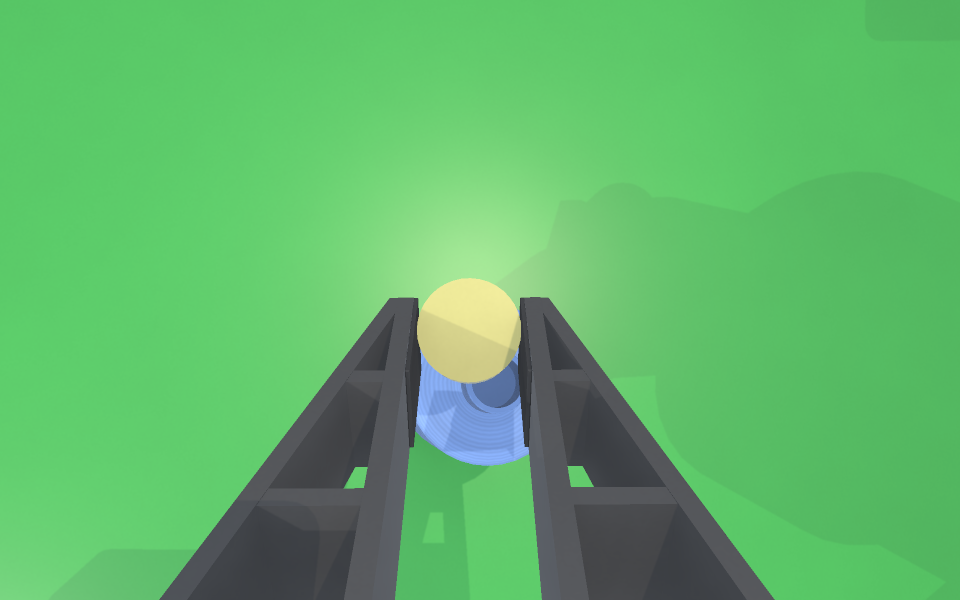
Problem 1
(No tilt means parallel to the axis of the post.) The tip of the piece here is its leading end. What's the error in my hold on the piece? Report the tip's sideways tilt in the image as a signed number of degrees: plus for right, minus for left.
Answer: 8°
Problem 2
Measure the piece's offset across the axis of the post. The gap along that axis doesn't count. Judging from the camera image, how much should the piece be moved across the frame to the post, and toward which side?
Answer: 6.9 mm toward the right
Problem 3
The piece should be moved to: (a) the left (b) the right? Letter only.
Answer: b
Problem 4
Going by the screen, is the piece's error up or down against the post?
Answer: The error is up on the screen.
